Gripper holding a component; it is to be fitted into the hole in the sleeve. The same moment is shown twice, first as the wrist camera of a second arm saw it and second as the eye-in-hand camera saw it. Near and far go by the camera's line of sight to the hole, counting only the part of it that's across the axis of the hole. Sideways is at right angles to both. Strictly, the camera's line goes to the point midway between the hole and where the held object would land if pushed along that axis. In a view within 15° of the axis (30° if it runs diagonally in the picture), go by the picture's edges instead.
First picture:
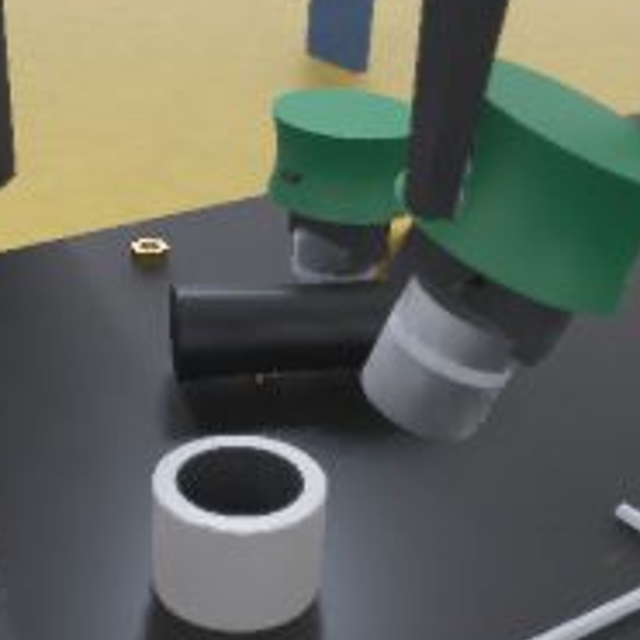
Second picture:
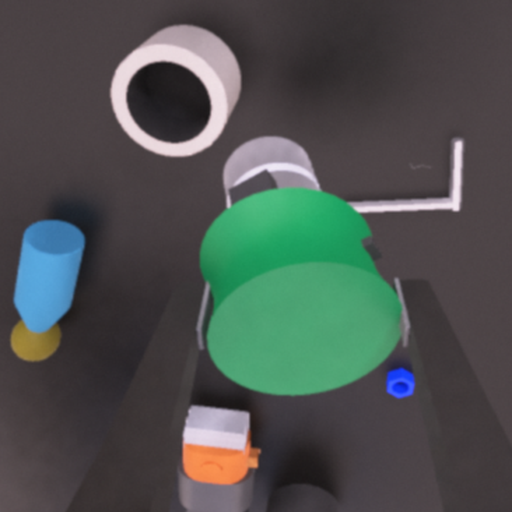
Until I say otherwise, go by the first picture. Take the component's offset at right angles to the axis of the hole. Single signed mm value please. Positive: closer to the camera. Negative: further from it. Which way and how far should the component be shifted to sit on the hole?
6

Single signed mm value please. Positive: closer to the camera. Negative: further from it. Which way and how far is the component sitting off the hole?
-6

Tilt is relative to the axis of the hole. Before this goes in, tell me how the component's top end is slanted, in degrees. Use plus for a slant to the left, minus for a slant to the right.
-19°

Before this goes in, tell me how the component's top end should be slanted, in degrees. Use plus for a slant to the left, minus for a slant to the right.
+19°

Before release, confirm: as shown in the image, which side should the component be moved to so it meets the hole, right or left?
Left

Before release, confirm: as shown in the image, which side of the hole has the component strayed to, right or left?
Right
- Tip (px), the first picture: (417, 403)
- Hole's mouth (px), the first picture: (239, 480)
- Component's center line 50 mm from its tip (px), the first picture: (568, 135)
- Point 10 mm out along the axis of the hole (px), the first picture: (241, 433)
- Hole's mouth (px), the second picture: (168, 103)
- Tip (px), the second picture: (266, 171)
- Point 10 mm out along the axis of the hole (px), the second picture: (158, 116)
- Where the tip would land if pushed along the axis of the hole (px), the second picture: (273, 147)
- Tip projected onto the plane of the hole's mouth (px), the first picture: (406, 476)
